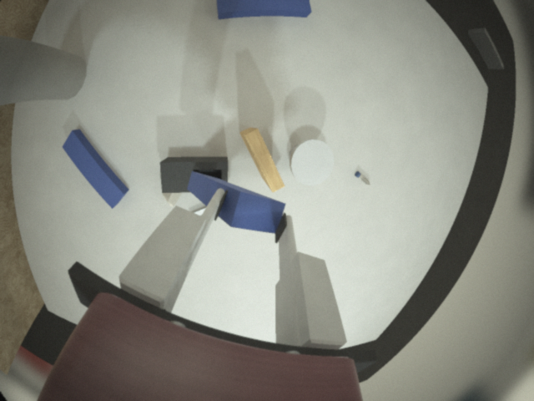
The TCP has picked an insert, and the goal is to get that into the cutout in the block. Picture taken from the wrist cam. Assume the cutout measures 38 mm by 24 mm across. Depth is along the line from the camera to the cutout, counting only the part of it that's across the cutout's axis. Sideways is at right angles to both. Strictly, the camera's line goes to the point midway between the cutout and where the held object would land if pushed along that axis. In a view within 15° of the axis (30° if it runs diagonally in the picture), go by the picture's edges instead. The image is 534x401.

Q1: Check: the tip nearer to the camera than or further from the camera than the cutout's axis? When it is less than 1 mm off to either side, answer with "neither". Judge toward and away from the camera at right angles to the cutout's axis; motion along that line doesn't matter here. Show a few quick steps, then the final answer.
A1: Tip at (203, 183), cutout at (207, 178)
Gap along the axis ≈ 16.9 mm
Pushed straight in, it lands at (204, 180)
Its miss has a component of 2.3 px further from the camera
Scale that way ≈ 0.73 px/mm
Offset = 2.3 / 0.73 = 3.2 mm
=> Further

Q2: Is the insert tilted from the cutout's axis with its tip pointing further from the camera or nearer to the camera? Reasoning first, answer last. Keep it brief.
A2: Tip at (203, 183)
50 mm back along its center line: (215, 190)
If it were straight, that would be at (199, 197)
The difference has a component of 9.9 px nearer to the camera
At about 0.92 px/mm, that's 9.9 / 0.92 = 10.8 mm
Its back end leans asin(10.8 / 50) = 12° that way, so its tip points further from the camera
=> Further

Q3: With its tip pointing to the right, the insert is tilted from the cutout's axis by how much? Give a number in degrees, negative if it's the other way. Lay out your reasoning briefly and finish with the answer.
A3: Tip at (203, 183)
50 mm back along its center line: (215, 190)
If it were straight, that would be at (199, 197)
The difference has a component of 14.0 px to the right
At about 0.96 px/mm, that's 14.0 / 0.96 = 14.6 mm
Its back end leans asin(14.6 / 50) = 17° that way, so its tip points to the left
=> -17

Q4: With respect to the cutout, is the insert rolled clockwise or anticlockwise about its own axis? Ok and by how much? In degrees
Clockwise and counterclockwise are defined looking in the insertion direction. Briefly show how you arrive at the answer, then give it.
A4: Across its tip, its midline runs from (200, 192) to (205, 175)
Matched to the cutout, that would run from (203, 192) to (202, 174)
So it's rolled about 18° clockwise
=> Clockwise, 18 degrees
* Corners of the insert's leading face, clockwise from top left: (192, 171), (218, 178), (213, 195), (187, 189)
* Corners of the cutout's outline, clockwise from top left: (193, 169), (221, 169), (221, 187), (193, 187)
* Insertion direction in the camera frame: [-0.23, -0.34, 0.91]
